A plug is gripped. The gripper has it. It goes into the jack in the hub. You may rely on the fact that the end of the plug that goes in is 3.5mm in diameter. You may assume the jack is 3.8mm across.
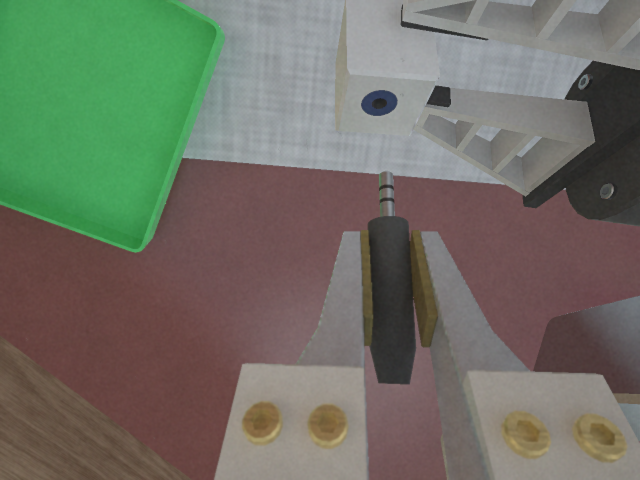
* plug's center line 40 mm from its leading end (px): [392, 337]
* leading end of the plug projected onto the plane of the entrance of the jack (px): [382, 122]
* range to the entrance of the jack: 9.8 cm
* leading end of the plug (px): [385, 173]

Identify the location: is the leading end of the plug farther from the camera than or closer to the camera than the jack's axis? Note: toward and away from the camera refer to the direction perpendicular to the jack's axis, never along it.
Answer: farther

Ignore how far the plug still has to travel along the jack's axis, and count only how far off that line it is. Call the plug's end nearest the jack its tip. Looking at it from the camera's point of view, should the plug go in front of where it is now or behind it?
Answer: front
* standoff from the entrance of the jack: 15.7 mm
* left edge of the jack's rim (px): [371, 104]
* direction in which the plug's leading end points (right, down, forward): [0.03, -0.93, 0.36]
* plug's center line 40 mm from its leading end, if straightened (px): [395, 337]
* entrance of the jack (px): [379, 103]
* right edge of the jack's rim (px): [386, 102]

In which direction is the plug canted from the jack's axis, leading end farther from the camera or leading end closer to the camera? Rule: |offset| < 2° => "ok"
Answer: ok
